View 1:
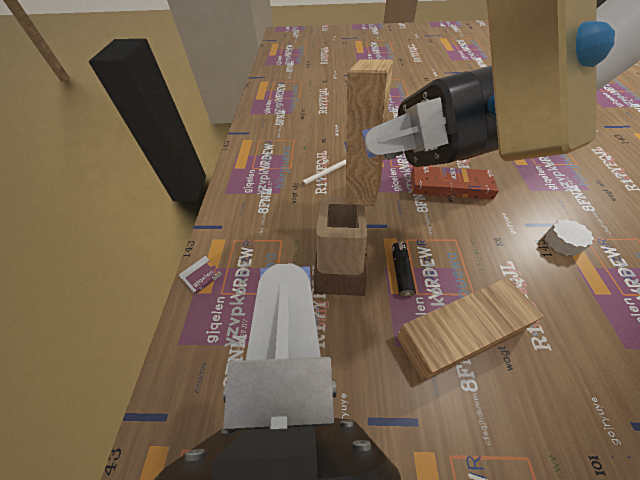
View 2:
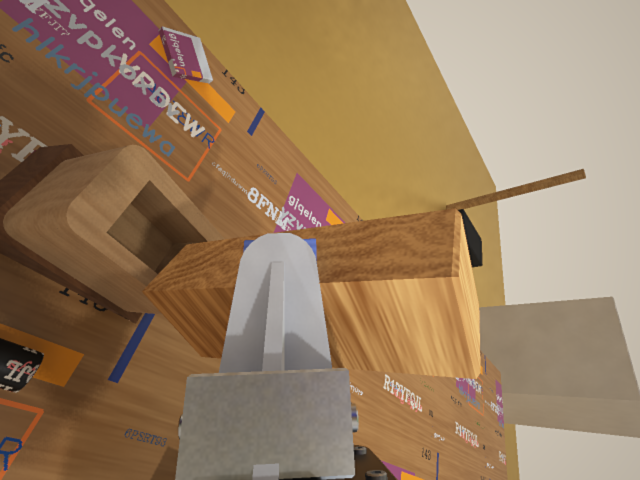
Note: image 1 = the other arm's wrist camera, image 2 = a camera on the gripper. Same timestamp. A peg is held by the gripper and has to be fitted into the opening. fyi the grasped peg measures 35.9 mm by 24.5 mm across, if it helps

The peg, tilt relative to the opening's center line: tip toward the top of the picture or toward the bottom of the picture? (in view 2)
down
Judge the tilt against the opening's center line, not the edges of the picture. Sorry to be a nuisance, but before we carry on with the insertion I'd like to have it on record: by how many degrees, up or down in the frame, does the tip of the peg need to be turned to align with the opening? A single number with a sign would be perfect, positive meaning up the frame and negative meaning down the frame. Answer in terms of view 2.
+4°
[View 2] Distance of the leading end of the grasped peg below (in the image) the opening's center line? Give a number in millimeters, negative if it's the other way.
24.3
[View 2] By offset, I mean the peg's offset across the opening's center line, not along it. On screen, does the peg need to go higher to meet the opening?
Yes
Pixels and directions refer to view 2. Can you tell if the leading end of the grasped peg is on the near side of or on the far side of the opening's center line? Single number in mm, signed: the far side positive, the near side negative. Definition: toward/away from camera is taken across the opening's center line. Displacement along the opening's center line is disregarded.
4.4
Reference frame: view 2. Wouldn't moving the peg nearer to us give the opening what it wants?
Yes
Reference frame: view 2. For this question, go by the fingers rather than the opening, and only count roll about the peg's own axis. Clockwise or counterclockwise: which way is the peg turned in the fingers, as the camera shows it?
clockwise
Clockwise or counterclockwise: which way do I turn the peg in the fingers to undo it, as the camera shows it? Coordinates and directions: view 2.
counterclockwise
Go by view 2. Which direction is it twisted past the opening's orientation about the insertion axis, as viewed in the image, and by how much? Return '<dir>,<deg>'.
clockwise,12
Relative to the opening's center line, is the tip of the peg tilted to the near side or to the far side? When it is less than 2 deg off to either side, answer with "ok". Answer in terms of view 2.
far side
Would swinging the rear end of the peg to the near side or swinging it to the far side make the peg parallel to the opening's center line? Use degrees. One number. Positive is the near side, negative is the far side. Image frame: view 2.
-2
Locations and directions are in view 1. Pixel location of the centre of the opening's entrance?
[343, 215]
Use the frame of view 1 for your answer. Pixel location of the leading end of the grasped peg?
[363, 194]
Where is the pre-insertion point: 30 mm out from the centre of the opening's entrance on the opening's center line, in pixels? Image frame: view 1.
[344, 183]
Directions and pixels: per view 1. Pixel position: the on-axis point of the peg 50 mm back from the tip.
[367, 138]
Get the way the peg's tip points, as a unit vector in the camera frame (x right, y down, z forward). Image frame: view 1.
[0.04, 0.76, 0.65]
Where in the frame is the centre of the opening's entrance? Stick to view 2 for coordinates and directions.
[165, 237]
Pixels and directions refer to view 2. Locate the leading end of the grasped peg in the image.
[191, 300]
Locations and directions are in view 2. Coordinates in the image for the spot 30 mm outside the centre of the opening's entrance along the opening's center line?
[224, 234]
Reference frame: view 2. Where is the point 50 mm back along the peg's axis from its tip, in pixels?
[302, 298]
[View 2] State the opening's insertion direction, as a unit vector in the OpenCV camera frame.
[-0.90, 0.04, 0.43]
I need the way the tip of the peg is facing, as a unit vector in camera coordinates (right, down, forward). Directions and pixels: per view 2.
[-0.88, 0.10, 0.46]
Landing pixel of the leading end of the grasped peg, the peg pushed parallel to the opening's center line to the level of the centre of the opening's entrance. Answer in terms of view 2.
[171, 299]
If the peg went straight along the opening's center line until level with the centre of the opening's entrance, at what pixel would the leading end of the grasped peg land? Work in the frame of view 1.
[362, 205]
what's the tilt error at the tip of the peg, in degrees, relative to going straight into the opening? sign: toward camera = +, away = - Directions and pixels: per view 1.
-4°
